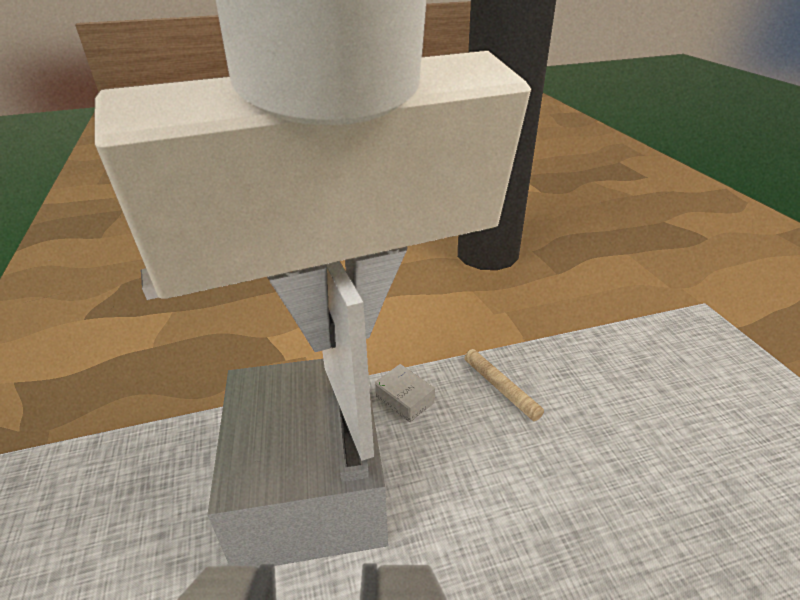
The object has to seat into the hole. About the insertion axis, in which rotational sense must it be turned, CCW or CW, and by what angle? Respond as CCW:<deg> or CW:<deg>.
CW:12
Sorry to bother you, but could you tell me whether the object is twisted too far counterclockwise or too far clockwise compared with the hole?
Counterclockwise
